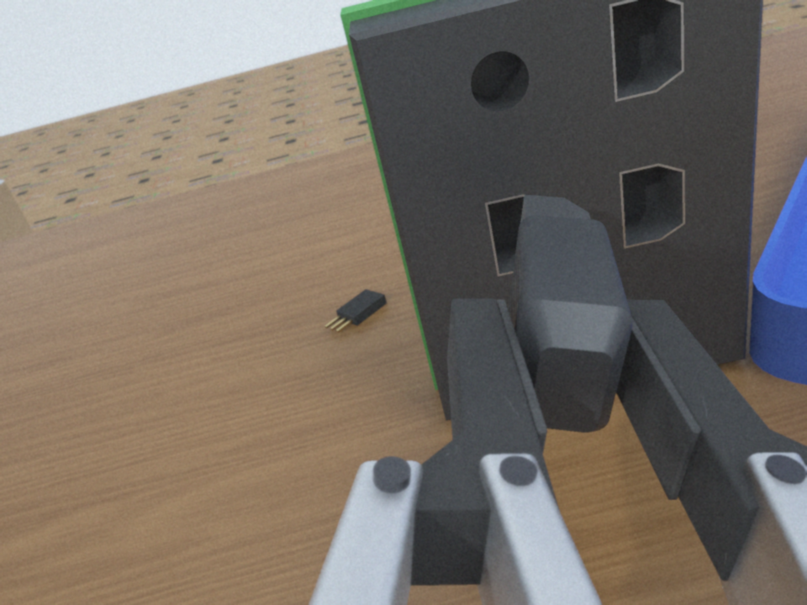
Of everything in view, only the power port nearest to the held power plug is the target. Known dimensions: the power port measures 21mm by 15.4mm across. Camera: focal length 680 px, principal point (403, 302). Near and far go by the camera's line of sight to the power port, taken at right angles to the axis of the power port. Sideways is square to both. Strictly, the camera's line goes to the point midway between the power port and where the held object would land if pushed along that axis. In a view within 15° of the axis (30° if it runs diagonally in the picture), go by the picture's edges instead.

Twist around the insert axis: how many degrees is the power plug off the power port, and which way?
14°, clockwise

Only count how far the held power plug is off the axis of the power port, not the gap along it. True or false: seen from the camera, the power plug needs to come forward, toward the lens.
False

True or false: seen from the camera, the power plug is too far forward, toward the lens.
True

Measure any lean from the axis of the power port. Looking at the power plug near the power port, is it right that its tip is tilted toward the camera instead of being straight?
No

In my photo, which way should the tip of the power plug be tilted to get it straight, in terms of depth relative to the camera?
Toward the camera

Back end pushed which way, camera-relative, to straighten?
Away from the camera.

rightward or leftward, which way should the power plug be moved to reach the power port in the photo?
leftward

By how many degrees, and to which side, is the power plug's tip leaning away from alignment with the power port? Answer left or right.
9 degrees, right
